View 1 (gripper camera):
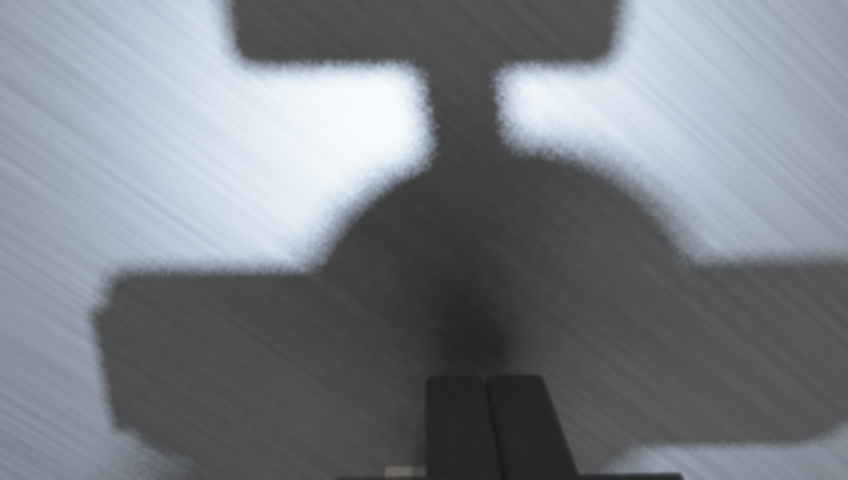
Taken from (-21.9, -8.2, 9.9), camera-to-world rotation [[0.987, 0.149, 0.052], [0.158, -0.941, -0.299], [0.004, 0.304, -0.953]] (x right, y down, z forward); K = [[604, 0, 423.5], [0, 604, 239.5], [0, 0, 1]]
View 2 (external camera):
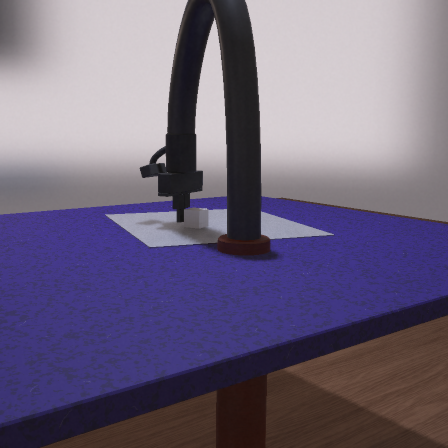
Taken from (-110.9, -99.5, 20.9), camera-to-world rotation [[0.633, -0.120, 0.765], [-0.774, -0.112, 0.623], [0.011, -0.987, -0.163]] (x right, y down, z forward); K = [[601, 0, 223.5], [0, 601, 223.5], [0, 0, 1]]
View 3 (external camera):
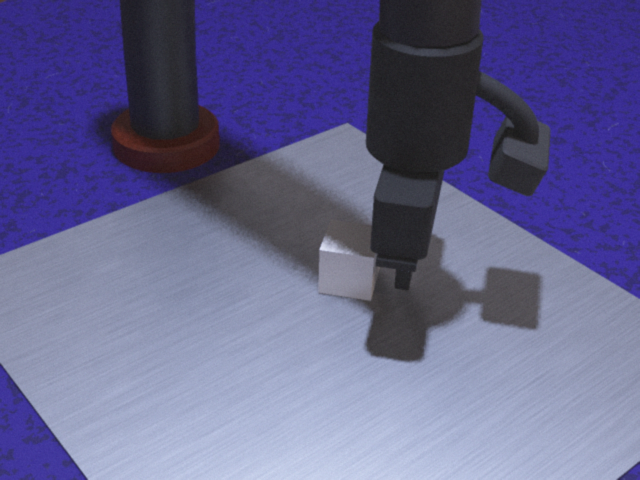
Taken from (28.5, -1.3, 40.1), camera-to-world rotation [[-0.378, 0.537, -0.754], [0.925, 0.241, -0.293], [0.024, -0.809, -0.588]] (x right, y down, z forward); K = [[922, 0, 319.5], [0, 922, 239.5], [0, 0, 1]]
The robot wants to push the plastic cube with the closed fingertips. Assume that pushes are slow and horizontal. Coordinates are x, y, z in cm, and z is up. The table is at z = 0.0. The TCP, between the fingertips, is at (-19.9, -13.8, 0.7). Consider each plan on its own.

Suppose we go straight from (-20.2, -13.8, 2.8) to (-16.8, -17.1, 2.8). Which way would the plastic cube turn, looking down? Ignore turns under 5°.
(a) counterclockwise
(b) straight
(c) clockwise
c

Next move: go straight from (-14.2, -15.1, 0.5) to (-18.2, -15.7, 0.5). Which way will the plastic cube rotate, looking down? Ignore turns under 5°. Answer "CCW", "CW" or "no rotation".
CCW

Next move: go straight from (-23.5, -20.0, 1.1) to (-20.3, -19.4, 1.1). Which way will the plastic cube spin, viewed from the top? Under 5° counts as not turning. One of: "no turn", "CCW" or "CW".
CCW

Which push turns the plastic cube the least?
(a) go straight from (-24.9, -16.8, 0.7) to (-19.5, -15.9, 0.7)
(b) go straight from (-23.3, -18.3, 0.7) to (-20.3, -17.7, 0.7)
(b)

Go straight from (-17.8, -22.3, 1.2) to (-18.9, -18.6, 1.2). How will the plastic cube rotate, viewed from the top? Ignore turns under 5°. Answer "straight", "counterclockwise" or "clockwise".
straight

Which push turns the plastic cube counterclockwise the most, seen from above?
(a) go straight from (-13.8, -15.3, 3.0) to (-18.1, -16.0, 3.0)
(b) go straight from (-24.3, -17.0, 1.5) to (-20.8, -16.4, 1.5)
(a)

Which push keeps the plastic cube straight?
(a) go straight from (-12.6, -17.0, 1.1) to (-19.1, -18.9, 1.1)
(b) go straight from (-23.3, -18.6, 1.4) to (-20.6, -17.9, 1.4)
(b)

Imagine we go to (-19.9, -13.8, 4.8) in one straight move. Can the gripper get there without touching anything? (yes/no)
yes

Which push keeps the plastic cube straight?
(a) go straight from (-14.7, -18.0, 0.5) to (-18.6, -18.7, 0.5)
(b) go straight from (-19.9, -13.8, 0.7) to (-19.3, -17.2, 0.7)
(b)

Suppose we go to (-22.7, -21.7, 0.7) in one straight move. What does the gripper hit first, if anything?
The plastic cube
